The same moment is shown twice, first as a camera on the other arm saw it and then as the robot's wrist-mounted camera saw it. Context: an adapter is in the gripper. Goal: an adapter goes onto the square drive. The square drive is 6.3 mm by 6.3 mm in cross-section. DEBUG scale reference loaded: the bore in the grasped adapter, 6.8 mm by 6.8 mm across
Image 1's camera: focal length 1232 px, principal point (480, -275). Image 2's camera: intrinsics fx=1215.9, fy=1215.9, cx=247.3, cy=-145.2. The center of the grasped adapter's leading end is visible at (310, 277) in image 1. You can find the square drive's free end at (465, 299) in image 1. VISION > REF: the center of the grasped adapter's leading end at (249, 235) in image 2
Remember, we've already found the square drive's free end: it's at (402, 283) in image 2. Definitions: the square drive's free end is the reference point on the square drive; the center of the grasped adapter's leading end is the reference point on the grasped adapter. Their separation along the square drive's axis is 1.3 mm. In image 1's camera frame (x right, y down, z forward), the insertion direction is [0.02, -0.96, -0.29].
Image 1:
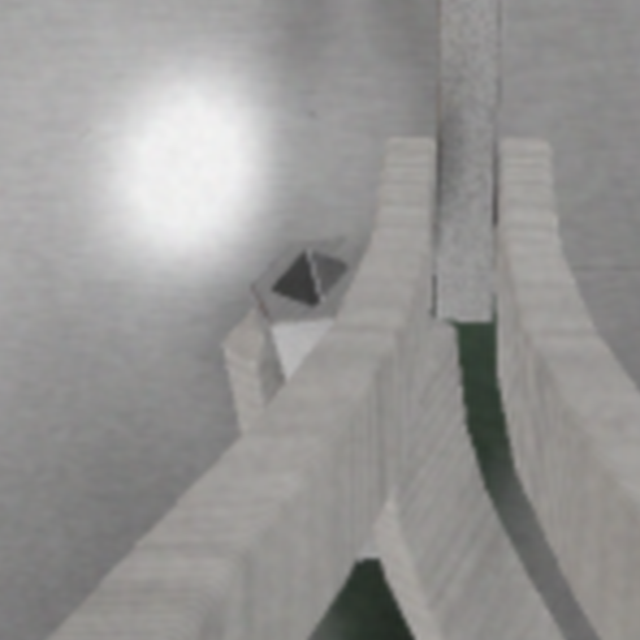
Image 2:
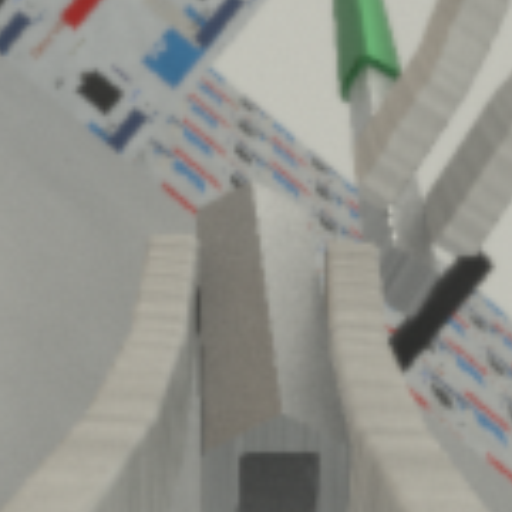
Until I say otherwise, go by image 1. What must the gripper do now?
Swing the adapter's back end 10° to the left and 3° nearer to the camera, pivoting on its leading end. Twist it 28° clockwise, as seen from its back end. Move the adapter 17 mm to the right and 6 mm nearer to the camera. Then push it straight on.

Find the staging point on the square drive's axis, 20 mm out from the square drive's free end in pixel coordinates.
(463, 442)

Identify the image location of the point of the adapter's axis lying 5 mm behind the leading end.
(319, 310)

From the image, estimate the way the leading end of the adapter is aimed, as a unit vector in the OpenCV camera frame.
[-0.16, -0.93, -0.34]

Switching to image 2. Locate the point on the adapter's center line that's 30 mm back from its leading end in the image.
(271, 422)

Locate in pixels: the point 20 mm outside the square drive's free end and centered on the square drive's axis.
(417, 376)

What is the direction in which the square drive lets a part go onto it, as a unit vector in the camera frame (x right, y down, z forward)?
[0.05, -0.11, 0.99]

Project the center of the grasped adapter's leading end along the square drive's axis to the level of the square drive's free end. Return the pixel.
(250, 230)

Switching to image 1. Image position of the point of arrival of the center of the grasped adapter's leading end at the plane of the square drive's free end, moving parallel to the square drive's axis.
(310, 268)
